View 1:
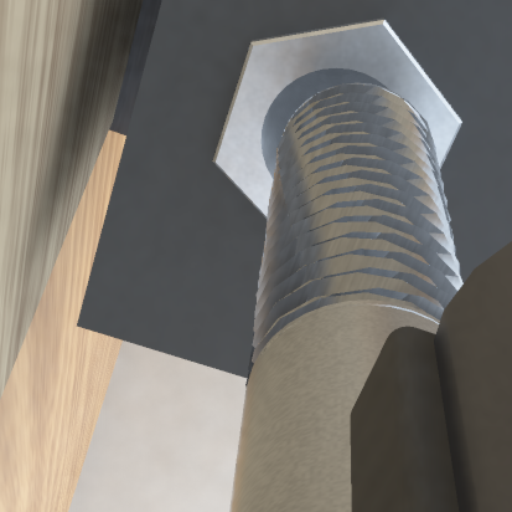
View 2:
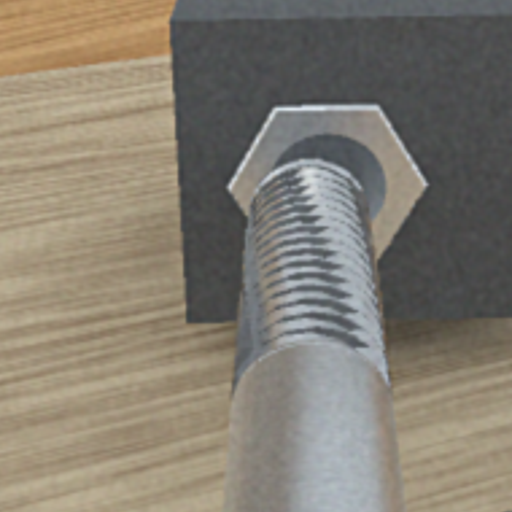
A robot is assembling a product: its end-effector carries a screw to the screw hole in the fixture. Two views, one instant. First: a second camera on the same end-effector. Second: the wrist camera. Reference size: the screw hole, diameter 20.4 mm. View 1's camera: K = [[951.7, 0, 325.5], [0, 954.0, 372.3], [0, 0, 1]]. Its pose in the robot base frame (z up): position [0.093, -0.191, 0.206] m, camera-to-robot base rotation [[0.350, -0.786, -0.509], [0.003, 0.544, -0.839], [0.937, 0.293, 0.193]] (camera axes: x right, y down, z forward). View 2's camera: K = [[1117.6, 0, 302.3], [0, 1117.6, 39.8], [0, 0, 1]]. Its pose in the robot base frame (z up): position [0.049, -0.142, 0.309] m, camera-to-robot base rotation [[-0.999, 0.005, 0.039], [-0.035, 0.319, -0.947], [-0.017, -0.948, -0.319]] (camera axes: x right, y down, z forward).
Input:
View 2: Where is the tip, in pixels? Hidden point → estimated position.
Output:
(308, 211)
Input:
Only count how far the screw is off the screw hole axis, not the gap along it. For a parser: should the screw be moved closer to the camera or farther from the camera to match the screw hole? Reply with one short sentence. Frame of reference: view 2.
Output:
It should be moved farther from the camera.
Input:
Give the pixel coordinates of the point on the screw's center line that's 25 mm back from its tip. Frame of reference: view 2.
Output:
(310, 293)
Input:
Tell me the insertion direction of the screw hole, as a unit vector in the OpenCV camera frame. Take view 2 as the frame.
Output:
[0.00, -0.32, 0.95]
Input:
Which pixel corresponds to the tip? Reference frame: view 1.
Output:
(355, 157)
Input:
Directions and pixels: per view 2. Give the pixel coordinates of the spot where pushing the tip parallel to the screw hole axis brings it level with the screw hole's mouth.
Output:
(308, 181)
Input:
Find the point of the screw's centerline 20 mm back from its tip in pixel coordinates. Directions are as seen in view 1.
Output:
(358, 229)
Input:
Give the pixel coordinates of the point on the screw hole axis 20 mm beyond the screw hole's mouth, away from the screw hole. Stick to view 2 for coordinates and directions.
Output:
(330, 245)
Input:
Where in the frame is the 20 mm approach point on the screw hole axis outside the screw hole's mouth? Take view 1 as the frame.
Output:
(335, 206)
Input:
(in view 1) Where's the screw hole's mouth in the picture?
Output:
(335, 143)
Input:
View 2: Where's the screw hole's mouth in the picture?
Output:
(327, 188)
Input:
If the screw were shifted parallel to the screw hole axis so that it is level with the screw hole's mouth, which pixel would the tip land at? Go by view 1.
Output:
(354, 124)
